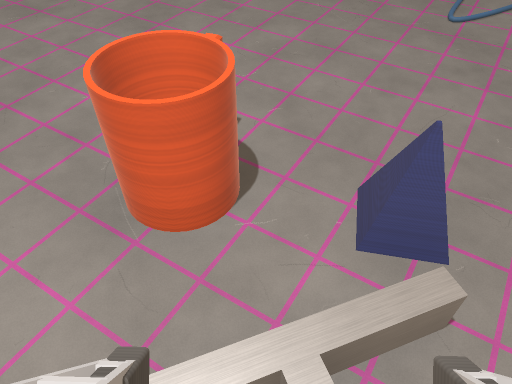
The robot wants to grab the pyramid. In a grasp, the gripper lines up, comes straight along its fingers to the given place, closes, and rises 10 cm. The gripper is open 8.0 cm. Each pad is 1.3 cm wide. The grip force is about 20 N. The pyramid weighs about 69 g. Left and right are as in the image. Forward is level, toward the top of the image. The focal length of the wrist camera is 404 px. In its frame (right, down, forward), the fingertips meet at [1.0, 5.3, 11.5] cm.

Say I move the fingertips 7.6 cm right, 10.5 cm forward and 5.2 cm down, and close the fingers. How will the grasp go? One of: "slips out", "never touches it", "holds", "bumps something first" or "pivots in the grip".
slips out

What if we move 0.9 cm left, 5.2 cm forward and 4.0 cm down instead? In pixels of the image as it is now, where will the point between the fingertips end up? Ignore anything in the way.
[258, 290]
